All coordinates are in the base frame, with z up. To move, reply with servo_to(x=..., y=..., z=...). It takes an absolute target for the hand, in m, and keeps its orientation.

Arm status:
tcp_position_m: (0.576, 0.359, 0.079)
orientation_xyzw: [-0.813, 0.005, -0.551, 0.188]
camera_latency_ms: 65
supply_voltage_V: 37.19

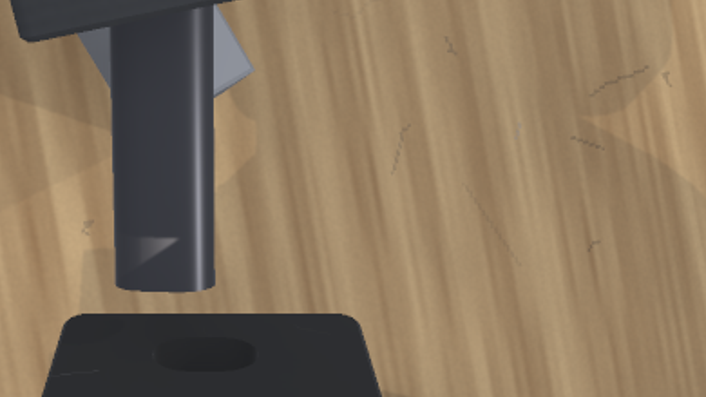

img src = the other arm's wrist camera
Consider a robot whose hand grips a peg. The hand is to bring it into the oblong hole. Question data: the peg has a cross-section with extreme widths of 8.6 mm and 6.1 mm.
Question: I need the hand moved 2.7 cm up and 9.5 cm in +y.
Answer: servo_to(x=0.576, y=0.454, z=0.106)
